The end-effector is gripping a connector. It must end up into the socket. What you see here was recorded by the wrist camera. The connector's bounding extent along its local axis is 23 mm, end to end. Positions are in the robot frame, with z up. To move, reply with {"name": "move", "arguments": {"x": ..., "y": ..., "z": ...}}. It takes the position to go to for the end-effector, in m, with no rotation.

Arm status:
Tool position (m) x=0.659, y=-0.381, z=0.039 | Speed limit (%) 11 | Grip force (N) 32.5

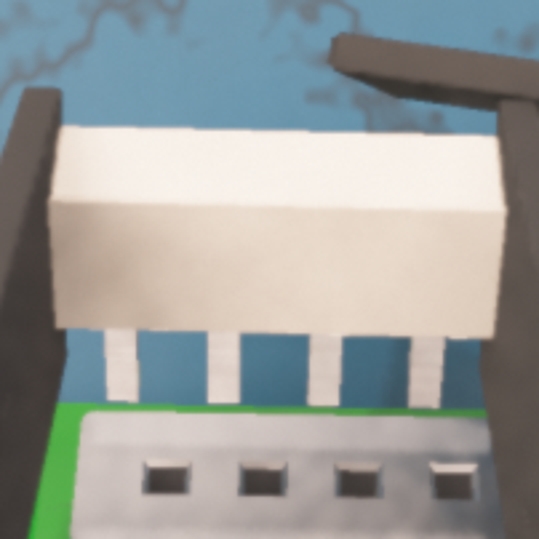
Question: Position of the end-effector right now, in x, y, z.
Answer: x=0.659, y=-0.381, z=0.039
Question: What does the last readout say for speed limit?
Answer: 11%
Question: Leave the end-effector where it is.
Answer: {"name": "move", "arguments": {"x": 0.659, "y": -0.381, "z": 0.039}}
